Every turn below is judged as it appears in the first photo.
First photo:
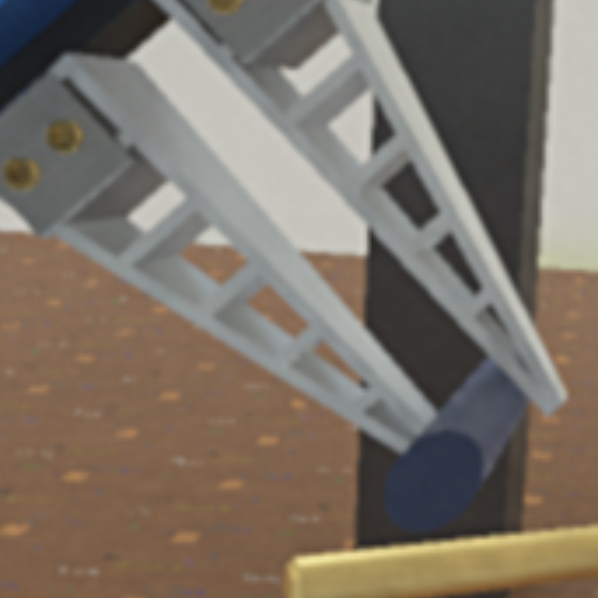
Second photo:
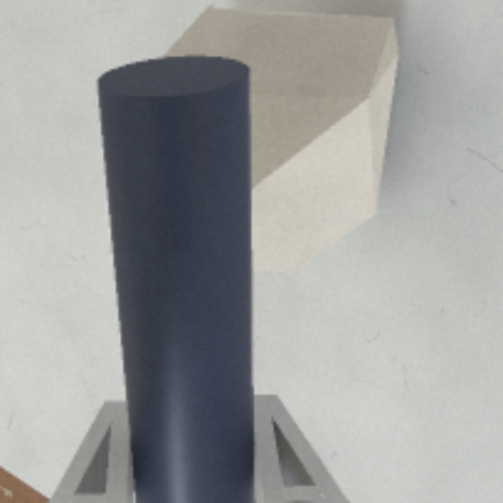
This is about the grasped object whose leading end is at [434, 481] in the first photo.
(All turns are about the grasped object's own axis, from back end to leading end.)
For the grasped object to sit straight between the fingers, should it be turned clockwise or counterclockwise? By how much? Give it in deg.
Clockwise, 8°

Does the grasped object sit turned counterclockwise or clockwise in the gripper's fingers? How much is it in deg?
Counterclockwise, 8°

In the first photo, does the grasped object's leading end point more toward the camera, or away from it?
Toward
